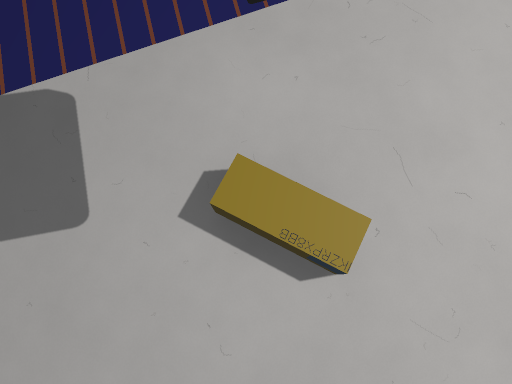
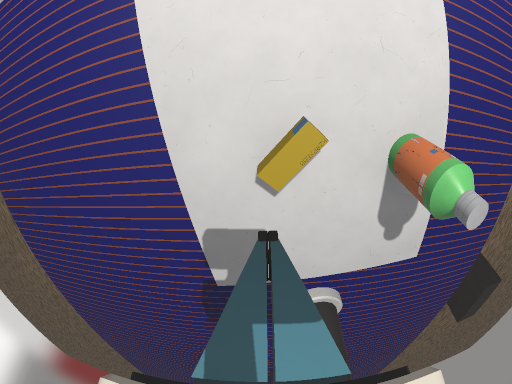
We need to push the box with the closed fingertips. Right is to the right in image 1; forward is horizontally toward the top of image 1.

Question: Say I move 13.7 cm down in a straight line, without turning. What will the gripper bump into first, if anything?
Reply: The box
